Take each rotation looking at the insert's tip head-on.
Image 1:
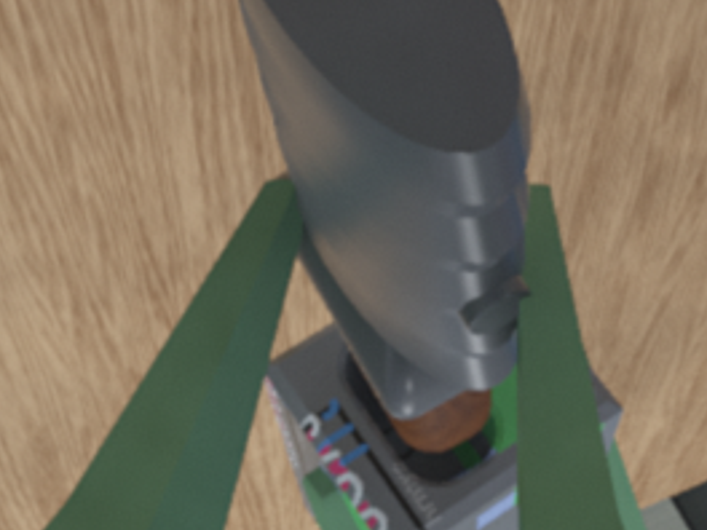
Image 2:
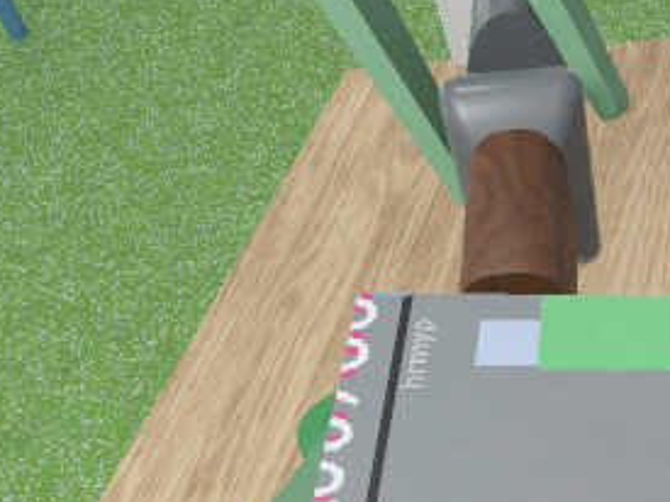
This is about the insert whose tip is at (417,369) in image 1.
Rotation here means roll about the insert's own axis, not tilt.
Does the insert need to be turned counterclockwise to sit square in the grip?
Yes

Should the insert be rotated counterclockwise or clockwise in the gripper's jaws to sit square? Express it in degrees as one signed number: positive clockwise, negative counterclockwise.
-32.0
